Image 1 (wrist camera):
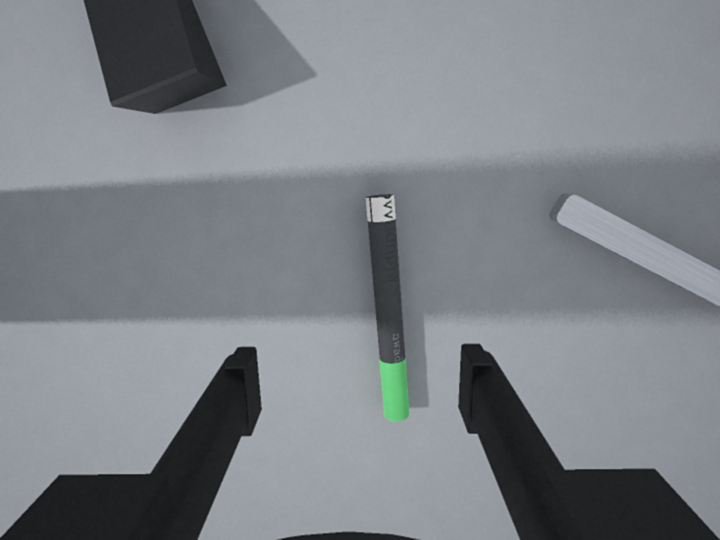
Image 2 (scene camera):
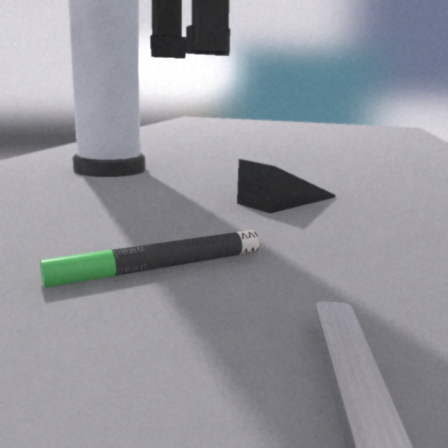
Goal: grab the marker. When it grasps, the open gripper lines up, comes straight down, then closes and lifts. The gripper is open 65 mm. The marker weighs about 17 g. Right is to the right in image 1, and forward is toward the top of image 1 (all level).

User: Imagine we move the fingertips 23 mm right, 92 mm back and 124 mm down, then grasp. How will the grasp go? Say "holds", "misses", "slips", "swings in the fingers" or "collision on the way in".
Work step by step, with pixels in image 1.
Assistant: Open fingertips: [346, 410] and [445, 409]
Their height above the table: 5 mm
Way in: clear.
The fingers overlap it by 12 mm from their tips.
Width at the pads: 16 mm
Once gripped, the pads press on it head-on.
Weight: about 17 g
Center of mass: [388, 313], 66 mm horizontally from the middle of where it's gripped
The pads can hold that.
Answer: holds
